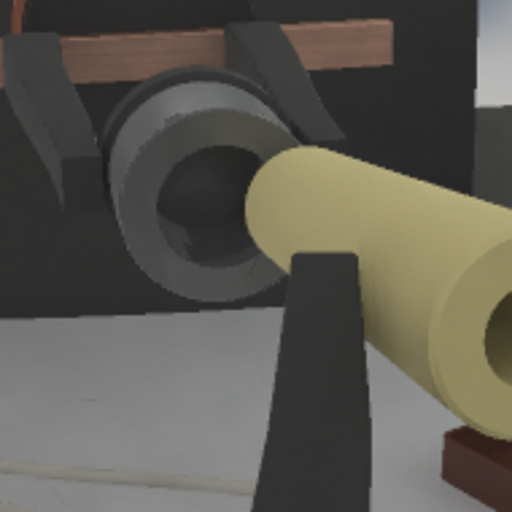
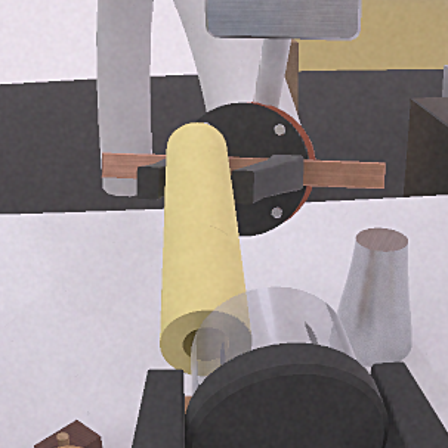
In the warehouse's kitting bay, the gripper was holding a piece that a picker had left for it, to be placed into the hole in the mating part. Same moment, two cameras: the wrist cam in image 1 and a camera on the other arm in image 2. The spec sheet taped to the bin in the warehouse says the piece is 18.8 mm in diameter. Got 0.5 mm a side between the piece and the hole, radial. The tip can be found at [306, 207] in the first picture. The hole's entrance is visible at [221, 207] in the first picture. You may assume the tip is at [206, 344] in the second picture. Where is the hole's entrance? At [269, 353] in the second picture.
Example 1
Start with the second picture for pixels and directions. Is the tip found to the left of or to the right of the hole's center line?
Left
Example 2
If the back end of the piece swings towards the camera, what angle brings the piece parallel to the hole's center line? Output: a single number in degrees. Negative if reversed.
-10
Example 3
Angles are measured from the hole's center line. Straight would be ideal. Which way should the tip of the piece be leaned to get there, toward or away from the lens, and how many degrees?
Toward the lens, 10°
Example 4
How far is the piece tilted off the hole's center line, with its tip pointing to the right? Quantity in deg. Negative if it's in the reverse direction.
-1
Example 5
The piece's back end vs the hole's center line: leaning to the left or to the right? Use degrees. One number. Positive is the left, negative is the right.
-1
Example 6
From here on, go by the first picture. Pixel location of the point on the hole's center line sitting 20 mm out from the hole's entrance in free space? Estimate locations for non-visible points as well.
[244, 249]
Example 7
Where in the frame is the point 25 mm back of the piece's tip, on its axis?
[347, 231]
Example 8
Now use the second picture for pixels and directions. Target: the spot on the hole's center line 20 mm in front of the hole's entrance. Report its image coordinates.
[258, 303]
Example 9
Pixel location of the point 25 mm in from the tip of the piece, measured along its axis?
[202, 271]
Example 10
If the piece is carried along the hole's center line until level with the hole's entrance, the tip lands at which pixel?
[206, 354]
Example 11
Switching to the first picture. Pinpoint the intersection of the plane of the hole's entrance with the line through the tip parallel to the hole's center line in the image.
[301, 201]
